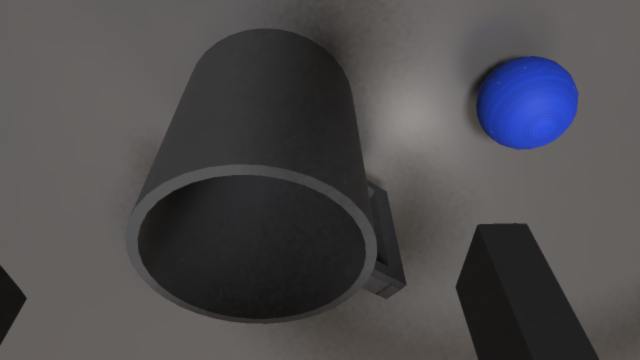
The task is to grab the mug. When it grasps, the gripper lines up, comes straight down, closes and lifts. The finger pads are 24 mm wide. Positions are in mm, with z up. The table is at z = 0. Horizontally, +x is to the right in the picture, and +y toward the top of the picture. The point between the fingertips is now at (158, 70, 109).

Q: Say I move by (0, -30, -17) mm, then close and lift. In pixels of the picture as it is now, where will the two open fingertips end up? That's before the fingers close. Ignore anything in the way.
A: (82, 277) and (426, 268)

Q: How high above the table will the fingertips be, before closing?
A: 91 mm

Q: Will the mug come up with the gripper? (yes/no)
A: no
